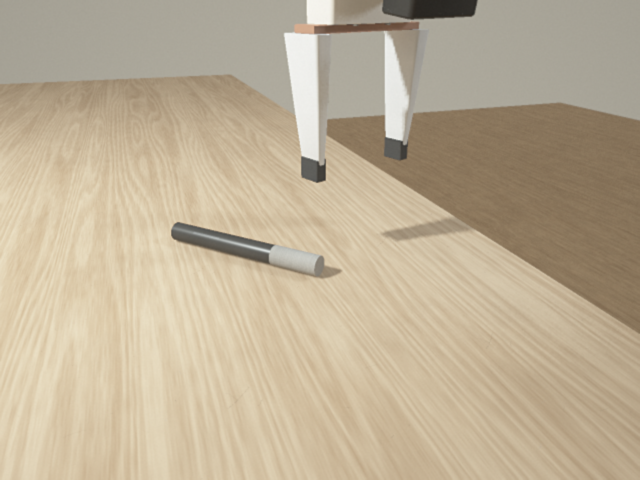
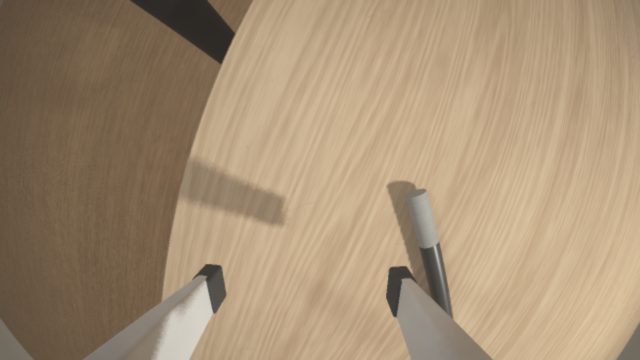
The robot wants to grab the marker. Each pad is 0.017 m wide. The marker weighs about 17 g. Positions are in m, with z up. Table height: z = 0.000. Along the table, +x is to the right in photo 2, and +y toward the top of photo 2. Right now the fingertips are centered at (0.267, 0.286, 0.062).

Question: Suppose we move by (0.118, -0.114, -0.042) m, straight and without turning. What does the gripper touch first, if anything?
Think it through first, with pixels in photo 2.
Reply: Path of the gripper's tip: (304, 285) to (440, 356)
Height above the table: 0.062 m to 0.020 m
Nothing is in the way.
Answer: Nothing
